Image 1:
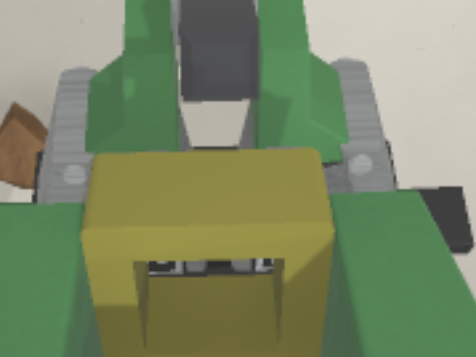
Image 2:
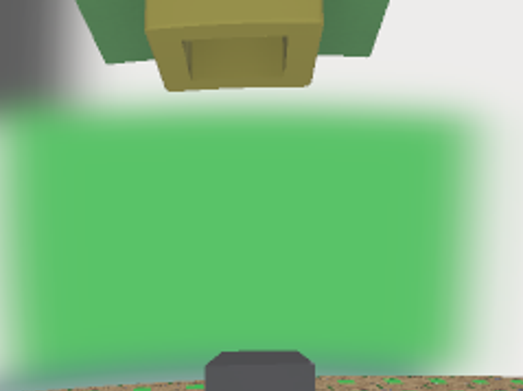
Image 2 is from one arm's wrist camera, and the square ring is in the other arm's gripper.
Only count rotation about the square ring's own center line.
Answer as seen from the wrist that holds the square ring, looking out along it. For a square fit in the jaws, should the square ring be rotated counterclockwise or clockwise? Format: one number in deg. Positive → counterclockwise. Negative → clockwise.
0
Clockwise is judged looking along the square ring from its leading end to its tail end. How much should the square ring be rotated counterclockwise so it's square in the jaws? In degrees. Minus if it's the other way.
0
